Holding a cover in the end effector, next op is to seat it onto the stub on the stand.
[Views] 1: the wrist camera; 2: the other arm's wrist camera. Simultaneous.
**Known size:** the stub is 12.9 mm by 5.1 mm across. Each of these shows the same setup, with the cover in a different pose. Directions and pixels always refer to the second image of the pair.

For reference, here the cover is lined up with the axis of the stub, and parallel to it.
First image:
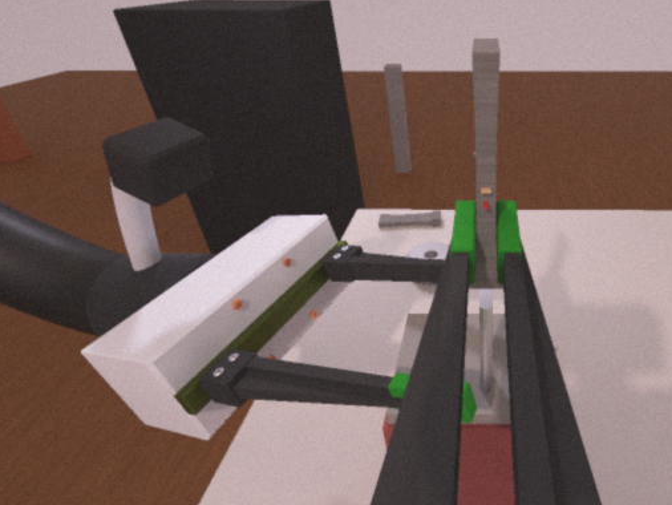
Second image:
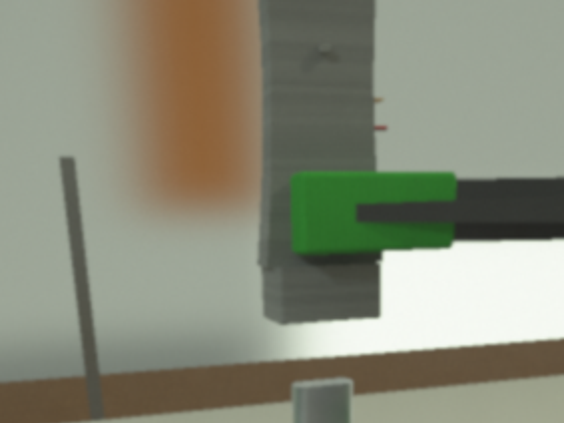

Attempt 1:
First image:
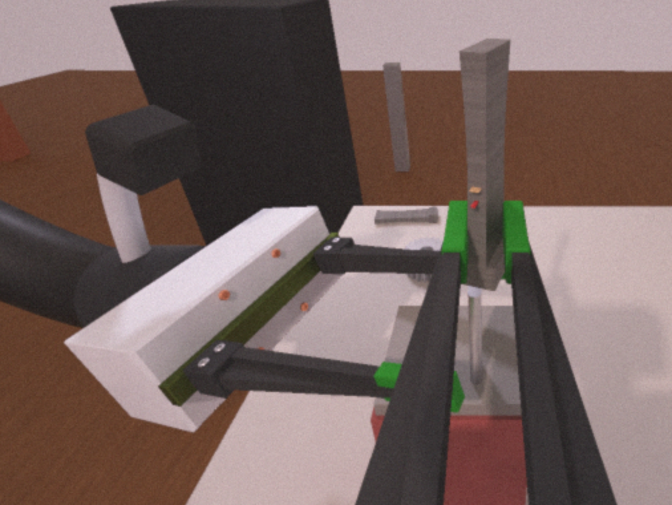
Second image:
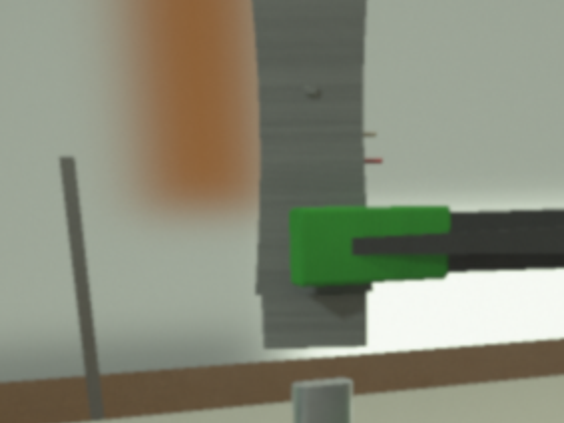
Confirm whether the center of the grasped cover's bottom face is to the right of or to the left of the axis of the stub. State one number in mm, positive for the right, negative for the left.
-1.4

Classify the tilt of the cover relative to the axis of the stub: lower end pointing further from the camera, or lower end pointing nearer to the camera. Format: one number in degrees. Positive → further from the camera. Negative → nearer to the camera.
0

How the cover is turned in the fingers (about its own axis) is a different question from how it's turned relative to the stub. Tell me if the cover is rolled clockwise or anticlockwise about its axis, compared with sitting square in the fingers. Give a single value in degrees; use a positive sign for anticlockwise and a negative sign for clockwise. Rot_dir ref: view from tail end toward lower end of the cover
-19

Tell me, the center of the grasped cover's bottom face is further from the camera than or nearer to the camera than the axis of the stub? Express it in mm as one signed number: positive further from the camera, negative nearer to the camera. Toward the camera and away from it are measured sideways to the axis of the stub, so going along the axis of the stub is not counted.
4.3

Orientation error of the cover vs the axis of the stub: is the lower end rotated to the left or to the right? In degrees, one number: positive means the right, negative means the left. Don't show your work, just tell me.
0

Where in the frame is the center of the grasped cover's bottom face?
(315, 343)

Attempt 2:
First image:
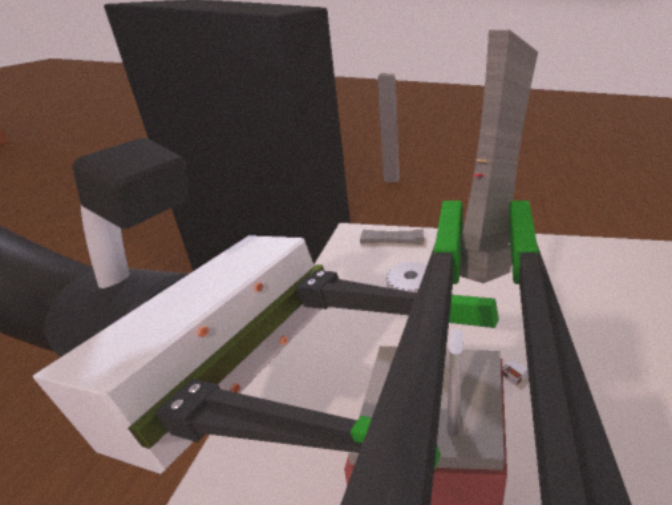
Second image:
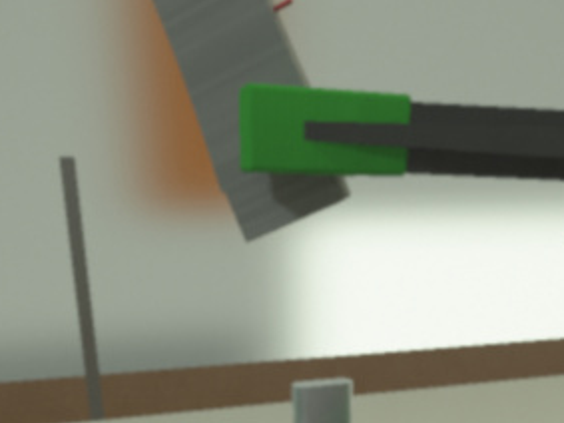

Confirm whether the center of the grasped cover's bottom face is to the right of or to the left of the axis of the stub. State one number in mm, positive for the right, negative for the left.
-4.0

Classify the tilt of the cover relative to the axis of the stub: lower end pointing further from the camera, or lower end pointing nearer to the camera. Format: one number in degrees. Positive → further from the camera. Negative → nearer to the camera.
2

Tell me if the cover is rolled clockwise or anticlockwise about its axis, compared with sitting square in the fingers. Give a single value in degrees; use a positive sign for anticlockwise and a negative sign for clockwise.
-29

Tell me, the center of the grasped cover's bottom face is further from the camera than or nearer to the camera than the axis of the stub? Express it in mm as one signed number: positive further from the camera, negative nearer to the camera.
7.2

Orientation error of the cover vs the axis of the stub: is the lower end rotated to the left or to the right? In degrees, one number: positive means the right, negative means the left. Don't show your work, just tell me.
21

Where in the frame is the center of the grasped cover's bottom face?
(299, 219)

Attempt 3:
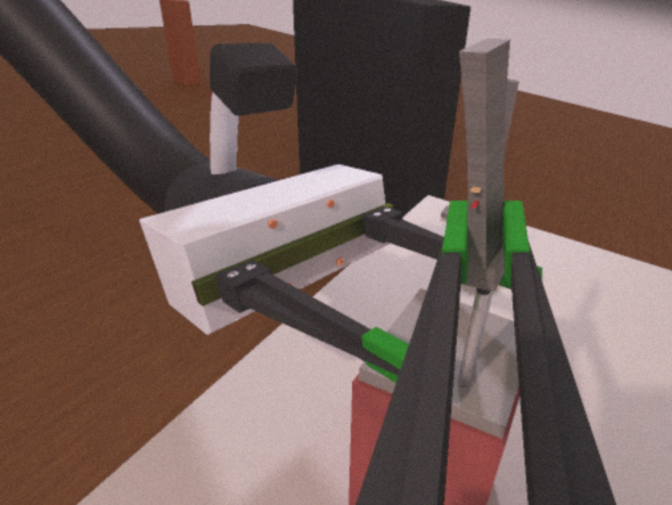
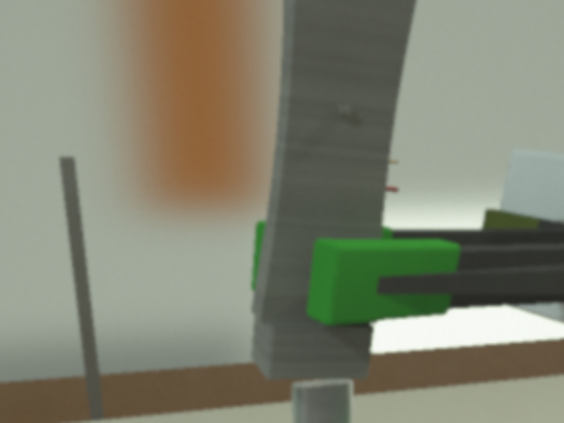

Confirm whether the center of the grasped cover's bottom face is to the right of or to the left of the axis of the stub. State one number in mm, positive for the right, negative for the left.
-2.7

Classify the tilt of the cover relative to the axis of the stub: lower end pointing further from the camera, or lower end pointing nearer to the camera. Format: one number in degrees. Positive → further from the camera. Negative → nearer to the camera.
7

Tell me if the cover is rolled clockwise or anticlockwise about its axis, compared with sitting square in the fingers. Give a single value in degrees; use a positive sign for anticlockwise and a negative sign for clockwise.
-18

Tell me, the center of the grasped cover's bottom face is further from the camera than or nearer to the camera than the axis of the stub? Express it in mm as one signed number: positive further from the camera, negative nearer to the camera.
-2.7

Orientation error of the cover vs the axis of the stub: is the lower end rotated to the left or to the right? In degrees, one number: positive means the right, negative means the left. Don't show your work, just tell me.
-7

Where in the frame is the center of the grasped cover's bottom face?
(308, 368)

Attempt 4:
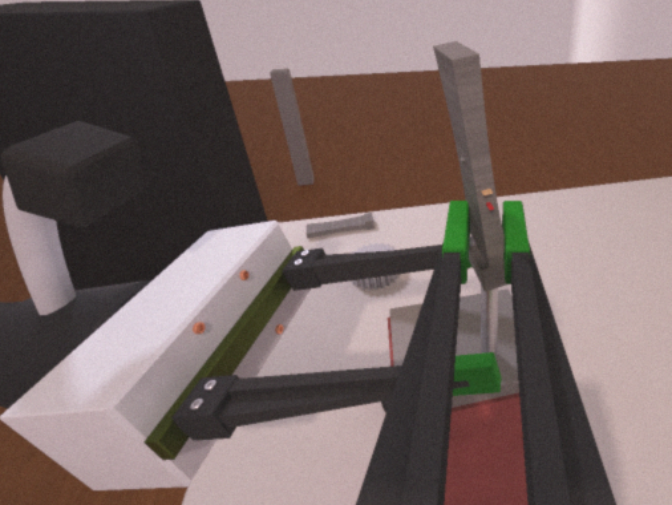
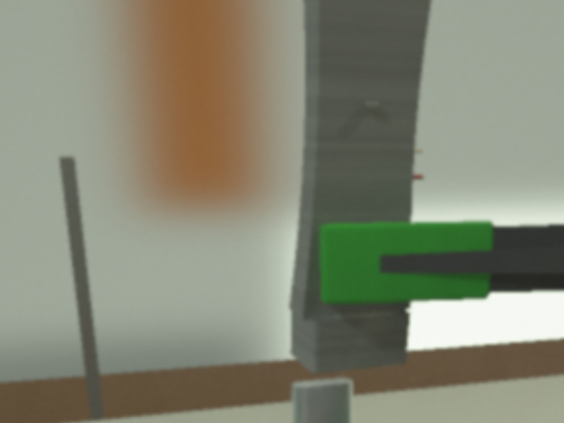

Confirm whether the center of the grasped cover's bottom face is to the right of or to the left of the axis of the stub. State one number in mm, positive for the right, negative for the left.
5.3

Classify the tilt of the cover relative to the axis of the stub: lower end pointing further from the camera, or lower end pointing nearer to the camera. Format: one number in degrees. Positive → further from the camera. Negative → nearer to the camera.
8

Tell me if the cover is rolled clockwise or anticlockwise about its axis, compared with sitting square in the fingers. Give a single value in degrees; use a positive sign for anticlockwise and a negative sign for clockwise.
18

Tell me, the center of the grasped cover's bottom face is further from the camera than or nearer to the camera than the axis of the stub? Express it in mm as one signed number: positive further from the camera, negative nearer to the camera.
1.9

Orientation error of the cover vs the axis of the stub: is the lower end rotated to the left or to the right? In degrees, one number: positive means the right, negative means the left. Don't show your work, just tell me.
-3

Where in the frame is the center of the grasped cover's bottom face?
(347, 359)

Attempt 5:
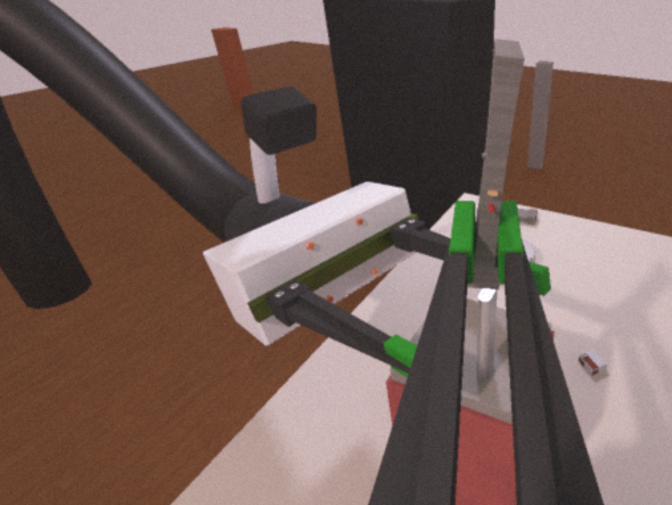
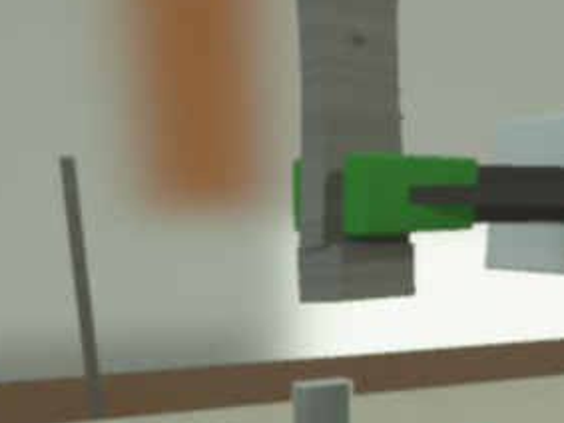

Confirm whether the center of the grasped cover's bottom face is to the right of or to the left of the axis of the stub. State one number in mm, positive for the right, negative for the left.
7.4

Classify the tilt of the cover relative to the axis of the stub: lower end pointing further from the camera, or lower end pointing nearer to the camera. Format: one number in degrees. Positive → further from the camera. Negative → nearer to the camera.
-4

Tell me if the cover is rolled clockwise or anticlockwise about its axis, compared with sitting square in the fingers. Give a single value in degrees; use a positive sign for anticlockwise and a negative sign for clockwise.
0

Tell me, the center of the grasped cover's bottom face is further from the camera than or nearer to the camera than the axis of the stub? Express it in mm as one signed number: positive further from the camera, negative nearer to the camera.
2.3

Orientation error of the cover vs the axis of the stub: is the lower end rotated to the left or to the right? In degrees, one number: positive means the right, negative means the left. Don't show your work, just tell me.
2

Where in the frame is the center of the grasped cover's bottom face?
(358, 299)
